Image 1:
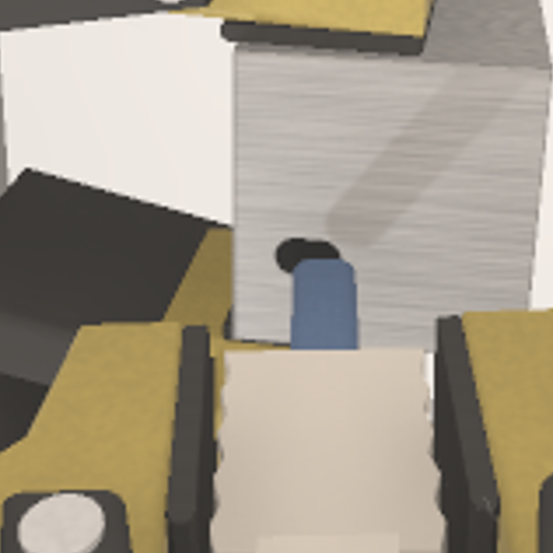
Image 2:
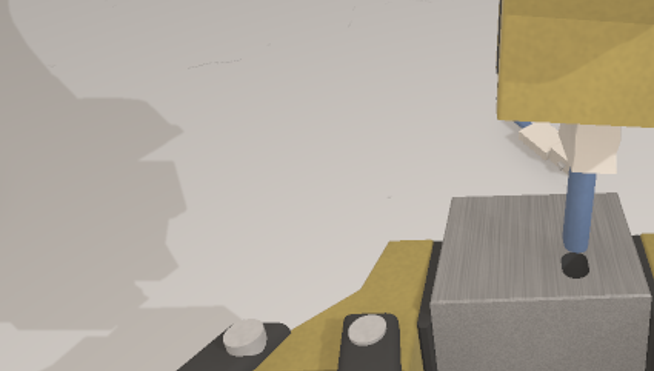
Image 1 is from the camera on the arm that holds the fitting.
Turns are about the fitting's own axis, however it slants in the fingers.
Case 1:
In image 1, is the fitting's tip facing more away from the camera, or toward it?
away
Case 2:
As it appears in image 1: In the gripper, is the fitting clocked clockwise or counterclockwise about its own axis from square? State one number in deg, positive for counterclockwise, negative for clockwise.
0
